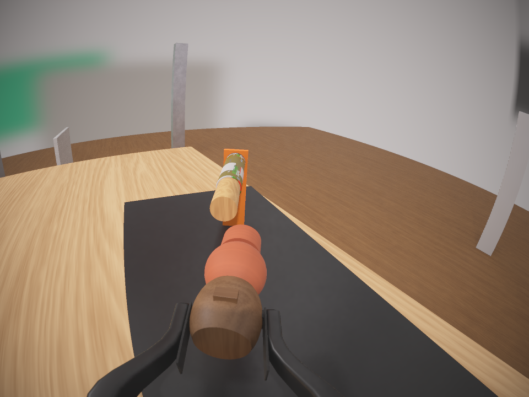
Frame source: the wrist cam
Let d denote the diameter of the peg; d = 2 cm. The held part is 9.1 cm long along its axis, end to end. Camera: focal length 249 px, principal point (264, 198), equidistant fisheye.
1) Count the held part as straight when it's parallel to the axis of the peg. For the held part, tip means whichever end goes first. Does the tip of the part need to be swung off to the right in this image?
No.
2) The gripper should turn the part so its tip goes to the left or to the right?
So the tip goes to the left.
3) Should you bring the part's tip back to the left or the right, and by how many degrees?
The left, 4.2°
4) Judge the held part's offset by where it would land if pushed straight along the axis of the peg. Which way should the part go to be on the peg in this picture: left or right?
left
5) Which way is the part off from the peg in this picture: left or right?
right
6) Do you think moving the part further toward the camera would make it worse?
No
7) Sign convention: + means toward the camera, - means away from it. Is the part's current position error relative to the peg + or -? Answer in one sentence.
The error is -.
